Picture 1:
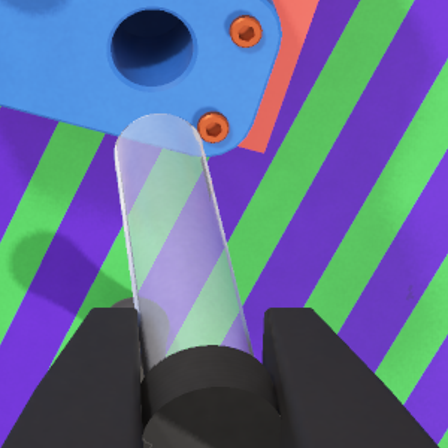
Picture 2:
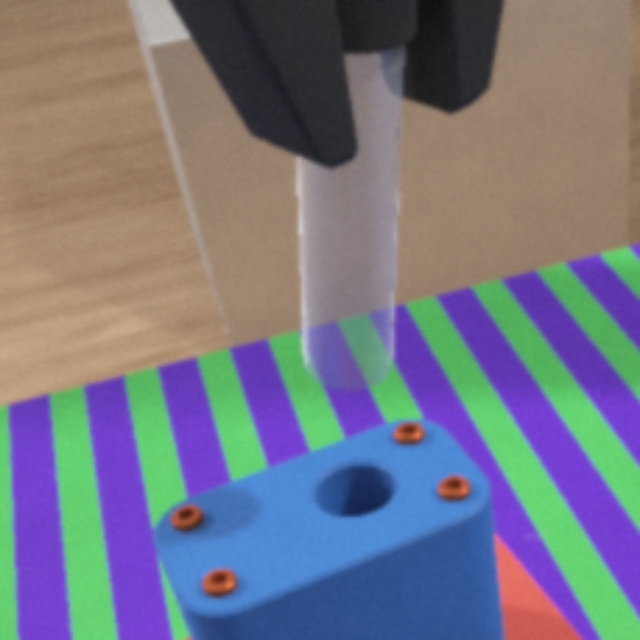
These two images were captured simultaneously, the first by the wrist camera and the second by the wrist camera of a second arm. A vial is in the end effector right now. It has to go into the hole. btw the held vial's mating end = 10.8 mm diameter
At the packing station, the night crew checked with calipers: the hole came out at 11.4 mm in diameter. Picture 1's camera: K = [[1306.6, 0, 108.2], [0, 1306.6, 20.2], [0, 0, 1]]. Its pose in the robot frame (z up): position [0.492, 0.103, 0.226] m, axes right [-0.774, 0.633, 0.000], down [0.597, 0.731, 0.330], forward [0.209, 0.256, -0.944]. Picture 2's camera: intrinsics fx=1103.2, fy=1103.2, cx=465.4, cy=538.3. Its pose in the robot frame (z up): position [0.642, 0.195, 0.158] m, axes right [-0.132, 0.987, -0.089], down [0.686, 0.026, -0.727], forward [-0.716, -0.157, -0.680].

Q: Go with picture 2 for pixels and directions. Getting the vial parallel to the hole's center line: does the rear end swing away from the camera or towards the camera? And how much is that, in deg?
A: 6° away

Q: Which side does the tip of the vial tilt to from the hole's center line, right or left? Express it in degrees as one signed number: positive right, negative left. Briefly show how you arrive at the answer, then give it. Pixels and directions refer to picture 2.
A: Tip at (348, 365)
30 mm back along its center line: (348, 138)
If it were straight, that would be at (302, 129)
The difference has a component of 43.0 px right
At about 9.5 px/mm, that's 43.0 / 9.5 = 4.5 mm
Its rear end leans asin(4.5 / 30) = 9° that way, so its tip points left
So: -9

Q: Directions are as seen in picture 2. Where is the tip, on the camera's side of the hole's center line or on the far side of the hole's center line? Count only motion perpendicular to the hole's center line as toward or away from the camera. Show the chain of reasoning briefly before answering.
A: Picture 2: tip at (348, 365), hole at (355, 487)
Picture 1: tip at (157, 146), hole at (152, 49)
Let g be the gap along the axis, d the offset away from picture 2's camera, and s the offset to the right in picture 2
s ≈ 2.2 mm
In picture 2 it looks 15.1 mm out along the axis: 0.77 g + 0.63 d - 0.01 s = 15.1
In picture 1 it looks 11.8 mm out along the axis: 0.35 g - 0.74 d + 0.57 s = 11.8
Solving: g = 22.6 mm, d = -3.6 mm
So: Camera's side
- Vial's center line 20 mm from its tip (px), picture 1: (177, 251)
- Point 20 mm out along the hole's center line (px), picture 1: (157, 107)
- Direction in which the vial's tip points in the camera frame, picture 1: [-0.07, -0.48, 0.87]
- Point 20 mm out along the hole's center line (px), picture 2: (331, 369)
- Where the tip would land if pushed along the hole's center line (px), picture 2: (374, 500)
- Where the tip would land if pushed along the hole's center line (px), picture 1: (151, 78)

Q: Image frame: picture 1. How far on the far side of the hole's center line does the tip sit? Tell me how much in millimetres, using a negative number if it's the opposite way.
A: 4.2

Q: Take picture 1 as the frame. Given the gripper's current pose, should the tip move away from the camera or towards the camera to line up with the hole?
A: Towards
